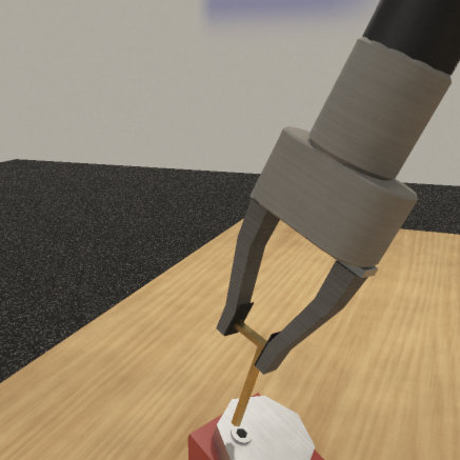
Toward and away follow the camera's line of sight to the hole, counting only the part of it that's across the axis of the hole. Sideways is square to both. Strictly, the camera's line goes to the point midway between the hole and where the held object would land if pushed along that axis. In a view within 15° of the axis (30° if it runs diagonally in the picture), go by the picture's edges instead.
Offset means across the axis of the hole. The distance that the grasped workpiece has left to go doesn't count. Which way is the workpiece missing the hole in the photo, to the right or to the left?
It's missing it to the left.
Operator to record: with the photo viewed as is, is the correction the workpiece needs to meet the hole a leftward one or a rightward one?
Rightward
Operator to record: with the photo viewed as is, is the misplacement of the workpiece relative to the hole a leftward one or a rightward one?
Leftward
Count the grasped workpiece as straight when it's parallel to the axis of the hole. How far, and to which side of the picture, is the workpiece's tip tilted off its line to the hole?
3° to the right
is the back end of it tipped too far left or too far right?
left
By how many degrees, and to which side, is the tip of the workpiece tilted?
3° to the right
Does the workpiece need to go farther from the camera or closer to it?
Farther from the camera, by 6.3 mm.
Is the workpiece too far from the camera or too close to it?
Too close to the camera, by 6.3 mm.
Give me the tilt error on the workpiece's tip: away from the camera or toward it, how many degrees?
Toward the camera, 7°
